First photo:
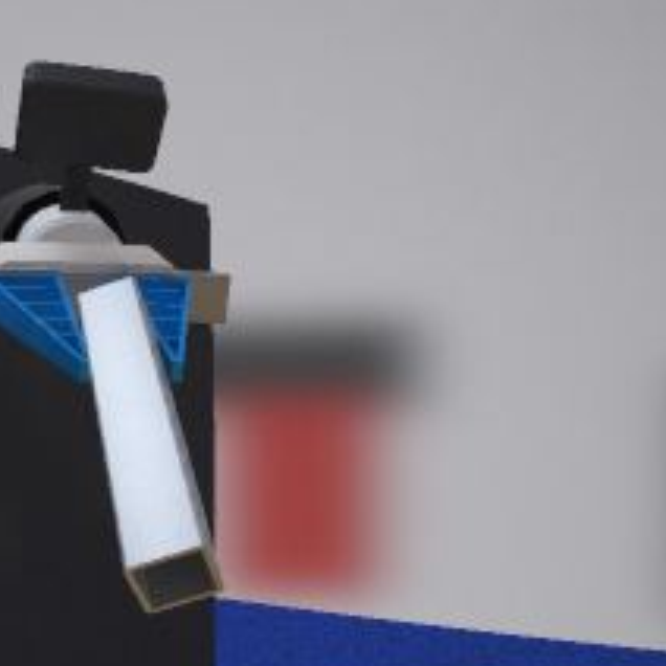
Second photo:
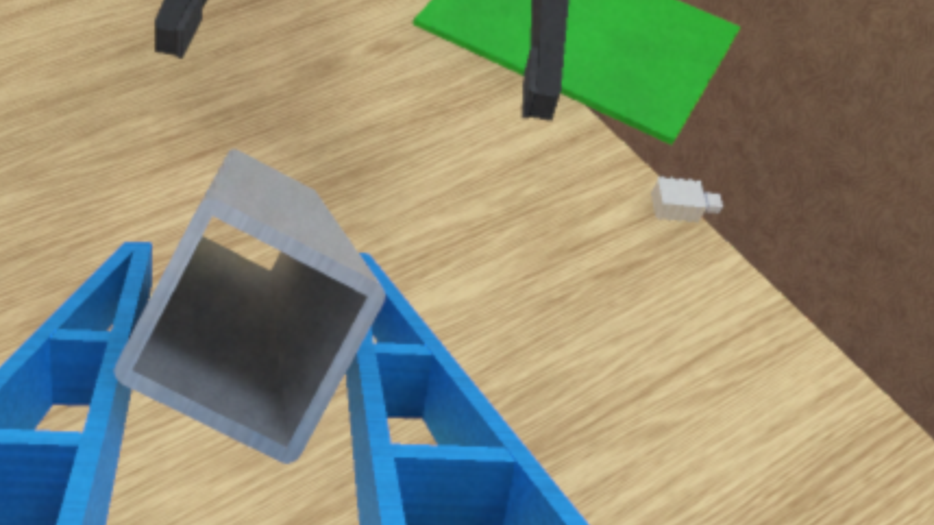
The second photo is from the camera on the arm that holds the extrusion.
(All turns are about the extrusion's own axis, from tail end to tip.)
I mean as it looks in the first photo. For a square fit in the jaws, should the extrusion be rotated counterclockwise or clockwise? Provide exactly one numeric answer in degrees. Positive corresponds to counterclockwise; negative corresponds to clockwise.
-25
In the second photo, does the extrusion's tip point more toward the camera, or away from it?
Away
